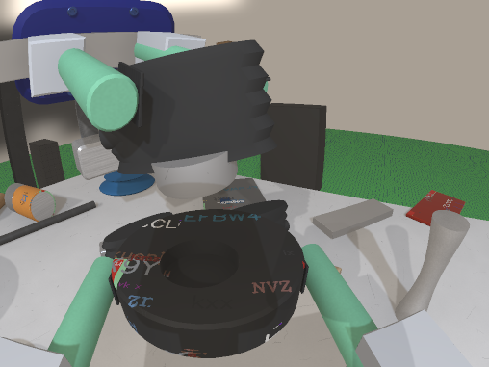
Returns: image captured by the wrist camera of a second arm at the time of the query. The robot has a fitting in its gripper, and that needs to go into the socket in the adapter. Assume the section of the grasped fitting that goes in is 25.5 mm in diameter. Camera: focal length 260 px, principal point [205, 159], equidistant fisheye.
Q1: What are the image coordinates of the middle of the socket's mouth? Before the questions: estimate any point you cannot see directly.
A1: [199, 260]

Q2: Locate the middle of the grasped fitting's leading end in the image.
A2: [197, 178]

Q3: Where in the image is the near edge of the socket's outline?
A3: [201, 287]

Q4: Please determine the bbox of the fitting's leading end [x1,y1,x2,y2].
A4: [160, 162, 236, 199]

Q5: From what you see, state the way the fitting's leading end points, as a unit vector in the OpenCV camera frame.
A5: [0.19, 0.91, 0.36]

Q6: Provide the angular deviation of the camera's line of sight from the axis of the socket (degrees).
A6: 52.2 degrees

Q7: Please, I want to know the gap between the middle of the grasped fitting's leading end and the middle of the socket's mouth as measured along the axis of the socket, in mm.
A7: 26.7 mm

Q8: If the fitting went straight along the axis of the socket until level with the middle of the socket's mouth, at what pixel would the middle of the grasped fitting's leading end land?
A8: [203, 249]

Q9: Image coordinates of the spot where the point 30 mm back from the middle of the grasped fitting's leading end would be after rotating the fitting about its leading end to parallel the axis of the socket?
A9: [191, 80]

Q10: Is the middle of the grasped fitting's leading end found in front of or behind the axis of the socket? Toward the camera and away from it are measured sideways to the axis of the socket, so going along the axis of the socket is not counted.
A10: behind

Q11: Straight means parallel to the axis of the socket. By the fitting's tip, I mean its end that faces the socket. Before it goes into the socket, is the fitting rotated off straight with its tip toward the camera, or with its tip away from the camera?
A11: It's rotated with its tip away from the camera.

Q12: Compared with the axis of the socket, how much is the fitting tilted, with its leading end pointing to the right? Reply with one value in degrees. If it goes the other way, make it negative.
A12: 8.3

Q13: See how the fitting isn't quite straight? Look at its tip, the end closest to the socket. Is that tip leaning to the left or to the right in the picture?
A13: Right
